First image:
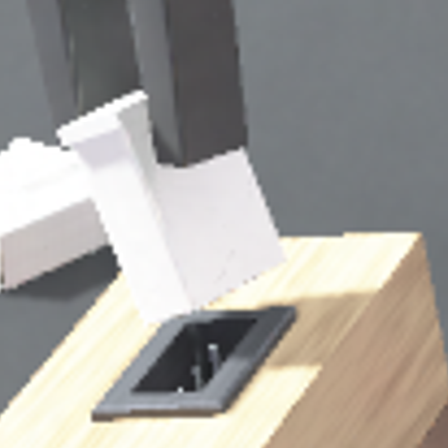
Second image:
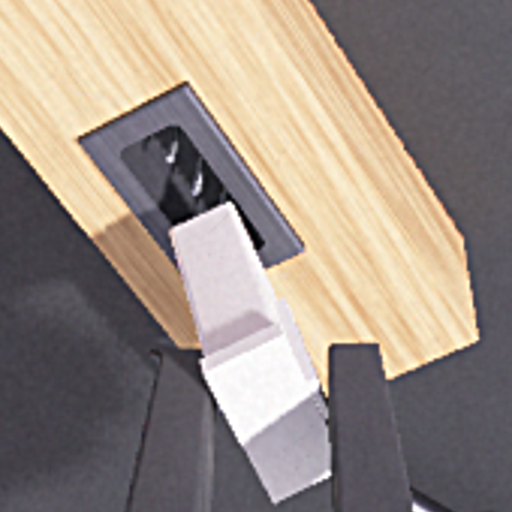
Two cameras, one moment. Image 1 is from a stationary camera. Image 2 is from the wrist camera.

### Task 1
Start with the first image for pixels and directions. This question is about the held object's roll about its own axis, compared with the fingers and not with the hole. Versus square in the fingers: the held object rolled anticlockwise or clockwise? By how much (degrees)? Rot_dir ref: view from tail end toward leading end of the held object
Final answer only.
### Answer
18° anticlockwise
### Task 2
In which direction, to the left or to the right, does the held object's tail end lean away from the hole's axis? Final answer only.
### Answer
left
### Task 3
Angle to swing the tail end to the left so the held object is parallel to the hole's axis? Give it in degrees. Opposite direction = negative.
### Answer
-10
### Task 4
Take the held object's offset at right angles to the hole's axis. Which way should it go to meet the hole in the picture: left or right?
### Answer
Left
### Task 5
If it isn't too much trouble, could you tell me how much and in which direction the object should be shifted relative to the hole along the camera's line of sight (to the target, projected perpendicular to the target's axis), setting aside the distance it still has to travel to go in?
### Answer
9 mm toward the camera
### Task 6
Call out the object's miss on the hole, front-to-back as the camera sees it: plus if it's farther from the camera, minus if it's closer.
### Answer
+9 mm
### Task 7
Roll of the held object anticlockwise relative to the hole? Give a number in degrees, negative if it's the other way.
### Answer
-12
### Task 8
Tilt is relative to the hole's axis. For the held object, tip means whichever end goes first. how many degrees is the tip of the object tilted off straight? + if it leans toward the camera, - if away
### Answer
+15°
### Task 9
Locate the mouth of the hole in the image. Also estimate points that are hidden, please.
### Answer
(194, 355)
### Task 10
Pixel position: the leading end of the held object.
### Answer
(217, 294)
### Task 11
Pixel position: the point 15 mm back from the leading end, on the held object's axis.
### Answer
(170, 178)
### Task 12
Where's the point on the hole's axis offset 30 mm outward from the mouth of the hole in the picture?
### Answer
(144, 121)
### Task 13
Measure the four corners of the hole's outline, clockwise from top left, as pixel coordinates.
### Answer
(187, 320), (259, 317), (201, 391), (127, 395)
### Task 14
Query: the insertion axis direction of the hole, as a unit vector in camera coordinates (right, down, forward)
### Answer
[0.16, 0.87, 0.46]
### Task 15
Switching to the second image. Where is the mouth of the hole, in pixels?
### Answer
(193, 199)
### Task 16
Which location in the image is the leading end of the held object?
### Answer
(228, 273)
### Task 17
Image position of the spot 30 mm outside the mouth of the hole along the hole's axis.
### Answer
(156, 370)
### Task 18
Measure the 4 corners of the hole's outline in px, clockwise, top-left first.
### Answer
(116, 152), (177, 121), (268, 245), (208, 273)
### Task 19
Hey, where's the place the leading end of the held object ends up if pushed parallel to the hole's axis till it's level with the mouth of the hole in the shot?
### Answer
(231, 254)
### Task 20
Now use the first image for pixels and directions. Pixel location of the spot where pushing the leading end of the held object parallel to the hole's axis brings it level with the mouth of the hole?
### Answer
(223, 322)
